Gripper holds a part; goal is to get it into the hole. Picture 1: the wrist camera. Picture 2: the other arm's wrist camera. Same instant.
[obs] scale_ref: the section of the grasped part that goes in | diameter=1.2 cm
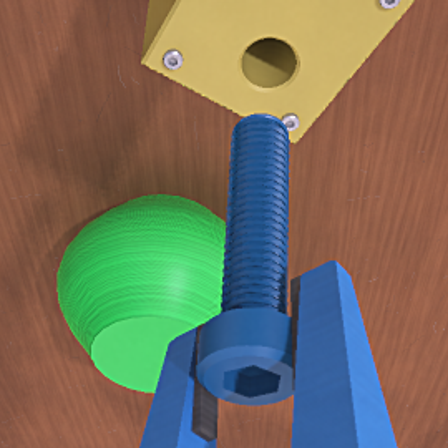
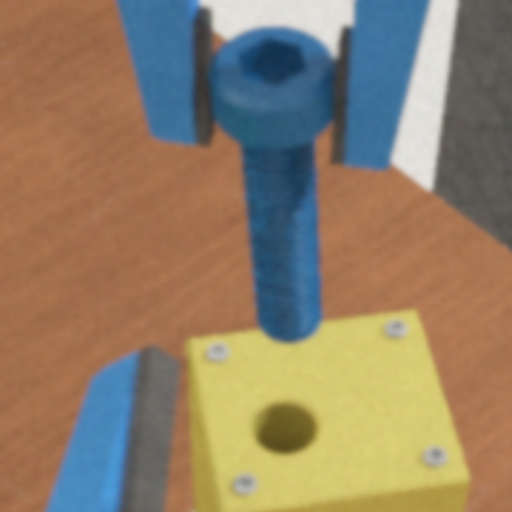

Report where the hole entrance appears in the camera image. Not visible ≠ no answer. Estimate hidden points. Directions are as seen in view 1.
x=268, y=65

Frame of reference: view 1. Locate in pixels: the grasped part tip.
x=260, y=135

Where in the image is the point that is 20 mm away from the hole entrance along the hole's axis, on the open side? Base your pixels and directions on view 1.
x=269, y=122

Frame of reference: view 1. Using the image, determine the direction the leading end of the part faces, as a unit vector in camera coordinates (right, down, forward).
[0.05, -0.87, 0.49]

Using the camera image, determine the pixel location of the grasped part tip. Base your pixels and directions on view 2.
x=289, y=319

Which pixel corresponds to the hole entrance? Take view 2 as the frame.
x=284, y=425

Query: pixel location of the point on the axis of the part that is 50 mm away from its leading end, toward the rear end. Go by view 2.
x=275, y=107

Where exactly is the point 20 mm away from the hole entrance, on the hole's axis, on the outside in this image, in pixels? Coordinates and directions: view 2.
x=286, y=358

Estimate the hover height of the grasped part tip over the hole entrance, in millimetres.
27.1 mm

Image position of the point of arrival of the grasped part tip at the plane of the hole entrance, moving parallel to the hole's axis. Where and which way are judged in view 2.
x=286, y=412

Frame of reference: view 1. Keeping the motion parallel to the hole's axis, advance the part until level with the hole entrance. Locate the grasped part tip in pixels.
x=260, y=55

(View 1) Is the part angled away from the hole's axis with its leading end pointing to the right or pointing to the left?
right

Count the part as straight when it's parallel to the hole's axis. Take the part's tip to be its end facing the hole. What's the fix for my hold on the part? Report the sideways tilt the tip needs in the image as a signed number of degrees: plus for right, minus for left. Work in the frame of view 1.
-2°

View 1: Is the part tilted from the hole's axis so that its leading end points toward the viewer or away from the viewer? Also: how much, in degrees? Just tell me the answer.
toward, 4°

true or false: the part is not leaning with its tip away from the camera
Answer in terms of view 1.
true

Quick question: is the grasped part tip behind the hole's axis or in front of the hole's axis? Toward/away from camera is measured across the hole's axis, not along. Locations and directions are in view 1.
in front

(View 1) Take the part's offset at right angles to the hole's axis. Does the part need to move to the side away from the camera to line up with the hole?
Yes

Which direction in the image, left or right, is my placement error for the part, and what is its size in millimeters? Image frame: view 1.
Left, 1.9 mm

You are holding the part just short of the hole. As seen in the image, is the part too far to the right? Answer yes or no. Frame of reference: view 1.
No
